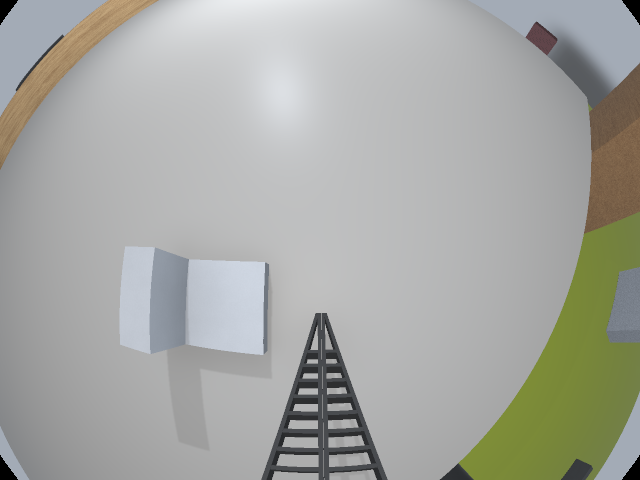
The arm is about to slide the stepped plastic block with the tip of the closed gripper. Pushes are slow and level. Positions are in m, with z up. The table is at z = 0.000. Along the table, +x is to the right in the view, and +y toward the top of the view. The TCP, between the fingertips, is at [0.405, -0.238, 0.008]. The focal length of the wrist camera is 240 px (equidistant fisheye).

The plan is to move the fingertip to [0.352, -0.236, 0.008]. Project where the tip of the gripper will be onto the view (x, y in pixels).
[237, 308]

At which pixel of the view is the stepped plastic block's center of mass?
[181, 302]

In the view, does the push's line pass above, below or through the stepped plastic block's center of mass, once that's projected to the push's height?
Through it

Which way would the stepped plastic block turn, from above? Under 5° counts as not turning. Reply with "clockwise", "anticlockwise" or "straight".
straight
